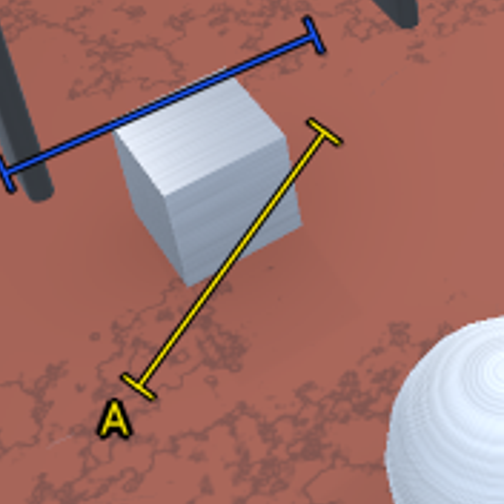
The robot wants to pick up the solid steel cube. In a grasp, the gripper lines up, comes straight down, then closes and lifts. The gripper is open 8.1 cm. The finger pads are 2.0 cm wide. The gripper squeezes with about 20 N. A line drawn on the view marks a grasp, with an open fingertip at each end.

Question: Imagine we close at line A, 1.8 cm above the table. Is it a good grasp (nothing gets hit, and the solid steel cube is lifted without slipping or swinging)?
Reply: No
